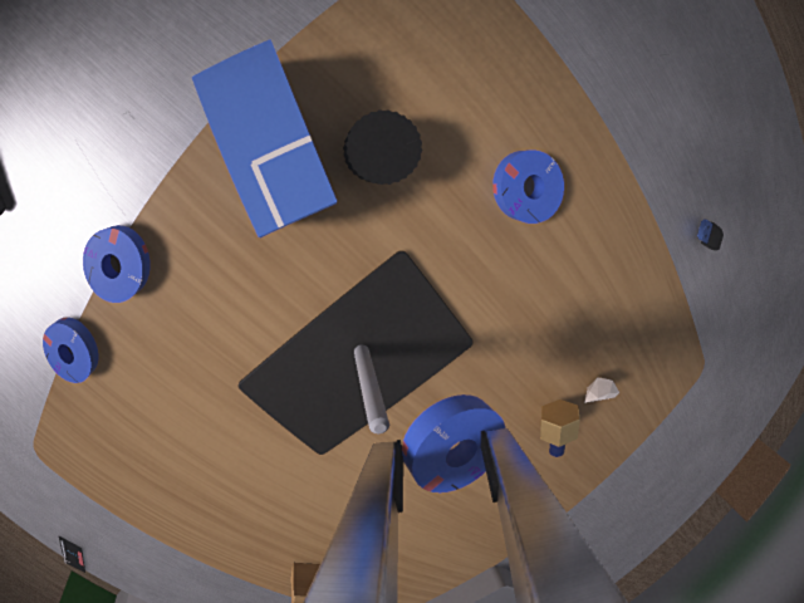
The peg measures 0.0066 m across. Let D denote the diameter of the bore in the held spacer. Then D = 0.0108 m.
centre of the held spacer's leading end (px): (448, 437)
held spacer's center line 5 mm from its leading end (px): (456, 447)
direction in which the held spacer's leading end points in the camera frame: [-0.37, -0.29, 0.88]
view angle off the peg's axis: 40.0°

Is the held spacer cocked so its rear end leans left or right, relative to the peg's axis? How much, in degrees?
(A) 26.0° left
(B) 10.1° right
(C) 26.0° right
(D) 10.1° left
B

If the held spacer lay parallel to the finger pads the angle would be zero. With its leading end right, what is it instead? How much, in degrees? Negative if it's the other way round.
-22.8

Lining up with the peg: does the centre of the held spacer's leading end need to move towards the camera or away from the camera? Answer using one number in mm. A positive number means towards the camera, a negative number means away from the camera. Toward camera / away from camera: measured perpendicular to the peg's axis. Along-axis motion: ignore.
+8
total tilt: 10.2°
